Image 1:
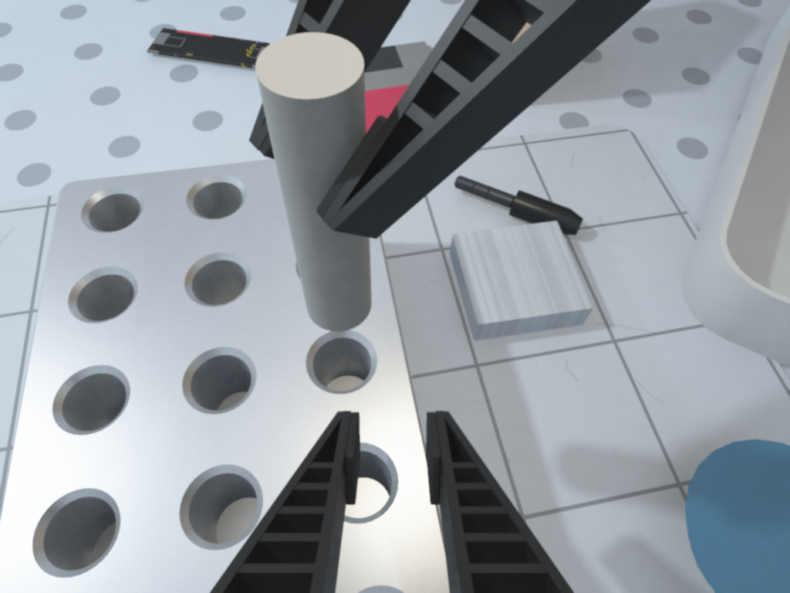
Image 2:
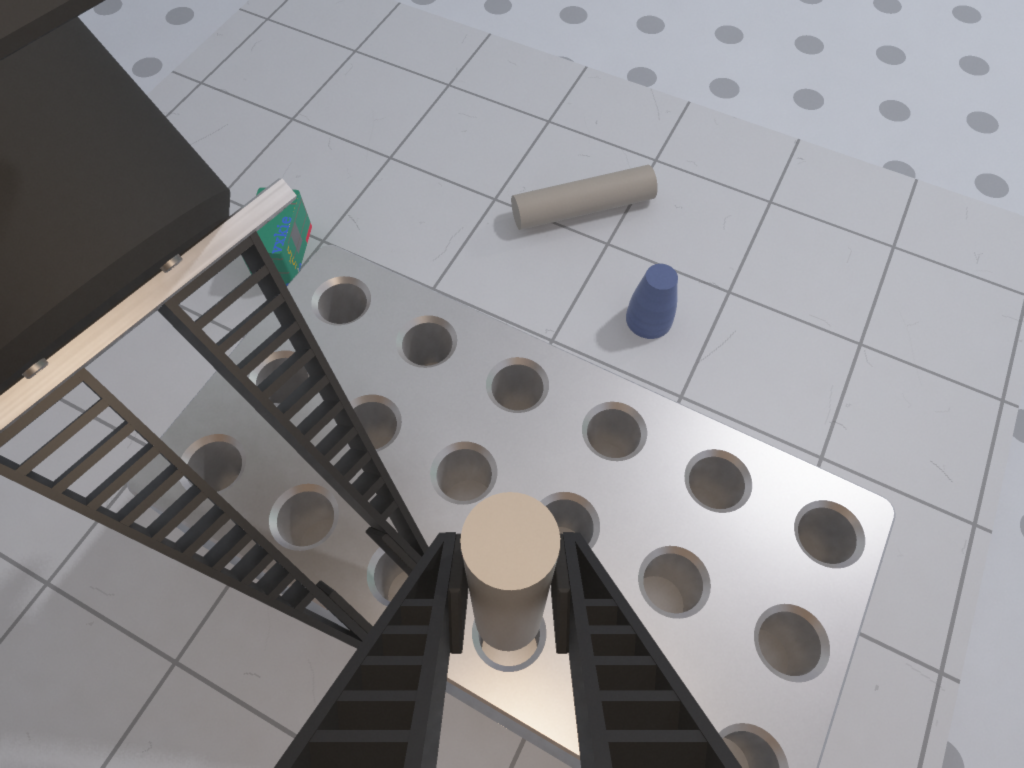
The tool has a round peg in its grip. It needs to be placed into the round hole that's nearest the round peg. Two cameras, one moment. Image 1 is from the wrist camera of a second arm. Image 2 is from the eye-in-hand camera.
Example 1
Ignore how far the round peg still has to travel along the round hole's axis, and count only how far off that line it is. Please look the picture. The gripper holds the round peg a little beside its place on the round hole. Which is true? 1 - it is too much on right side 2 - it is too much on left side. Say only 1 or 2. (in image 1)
1
